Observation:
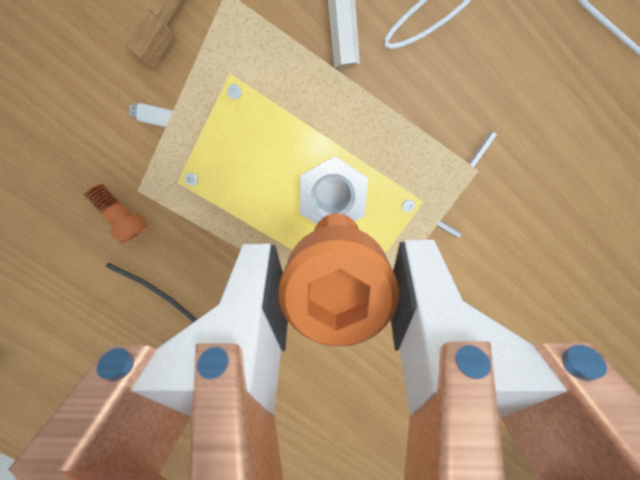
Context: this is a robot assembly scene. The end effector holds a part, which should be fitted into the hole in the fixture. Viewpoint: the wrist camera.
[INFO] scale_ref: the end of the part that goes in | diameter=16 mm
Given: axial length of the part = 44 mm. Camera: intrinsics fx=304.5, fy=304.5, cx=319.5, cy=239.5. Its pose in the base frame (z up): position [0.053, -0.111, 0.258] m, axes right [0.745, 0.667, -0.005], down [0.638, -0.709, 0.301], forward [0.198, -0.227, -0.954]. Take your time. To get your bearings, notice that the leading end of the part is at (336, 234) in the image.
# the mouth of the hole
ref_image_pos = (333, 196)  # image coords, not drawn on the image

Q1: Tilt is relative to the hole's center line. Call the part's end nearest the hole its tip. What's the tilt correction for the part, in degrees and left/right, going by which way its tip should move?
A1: 2° left

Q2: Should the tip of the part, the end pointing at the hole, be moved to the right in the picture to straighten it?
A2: No

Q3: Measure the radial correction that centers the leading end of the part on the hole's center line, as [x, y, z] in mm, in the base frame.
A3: [-3.5, 4.5, 0.0]

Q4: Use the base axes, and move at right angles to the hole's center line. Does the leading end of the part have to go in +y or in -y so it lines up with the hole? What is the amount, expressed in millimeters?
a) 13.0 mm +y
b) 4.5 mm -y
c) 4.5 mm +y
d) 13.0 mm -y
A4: c

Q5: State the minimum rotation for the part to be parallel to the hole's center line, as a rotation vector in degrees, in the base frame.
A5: [-2, 1, 0]

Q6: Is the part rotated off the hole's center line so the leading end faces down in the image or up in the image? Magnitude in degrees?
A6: Up, 1°

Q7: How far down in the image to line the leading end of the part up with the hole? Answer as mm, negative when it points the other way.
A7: -5.7

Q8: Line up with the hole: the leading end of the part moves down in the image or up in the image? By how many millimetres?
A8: Up, 5.7 mm
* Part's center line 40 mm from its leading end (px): (338, 291)
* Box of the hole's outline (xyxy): [314, 177, 351, 214]
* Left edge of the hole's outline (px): (314, 196)

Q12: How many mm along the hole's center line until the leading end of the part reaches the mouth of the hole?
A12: Unclear from nearly end-on: roughly 39 to 54 mm. A look from the side would help.
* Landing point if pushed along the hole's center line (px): (332, 208)
